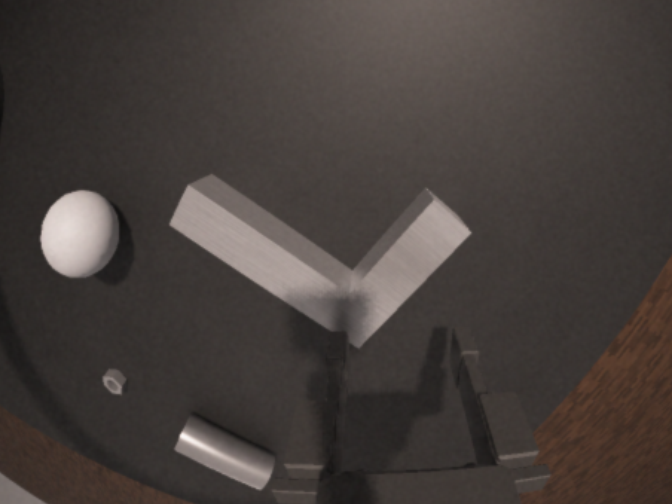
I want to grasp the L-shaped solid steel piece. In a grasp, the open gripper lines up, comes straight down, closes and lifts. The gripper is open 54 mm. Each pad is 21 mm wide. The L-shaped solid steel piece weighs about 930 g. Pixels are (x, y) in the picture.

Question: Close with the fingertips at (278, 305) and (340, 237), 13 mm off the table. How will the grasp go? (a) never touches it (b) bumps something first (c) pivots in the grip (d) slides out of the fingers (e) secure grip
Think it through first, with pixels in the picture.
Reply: Way in: clear.
The fingers overlap it by 14 mm from their tips.
Width at the pads: 24 mm
Once gripped, the pads press on it head-on.
Weight: about 930 g
Center of mass: (323, 256), 15 mm horizontally from the middle of where it's gripped
The pads can hold that.
Answer: e
